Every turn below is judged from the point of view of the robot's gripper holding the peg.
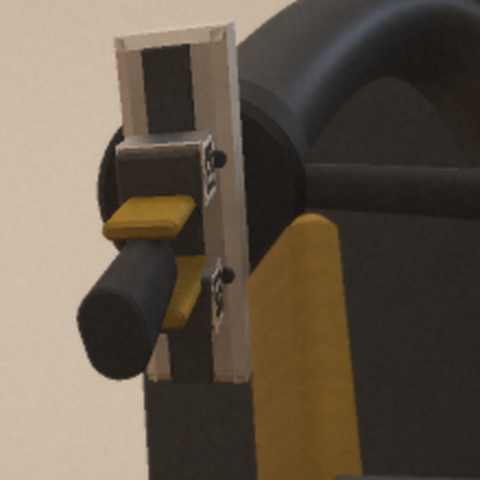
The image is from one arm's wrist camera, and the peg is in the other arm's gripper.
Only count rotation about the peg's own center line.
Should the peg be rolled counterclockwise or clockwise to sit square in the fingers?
Counterclockwise

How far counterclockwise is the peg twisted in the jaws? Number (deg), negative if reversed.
-12.8
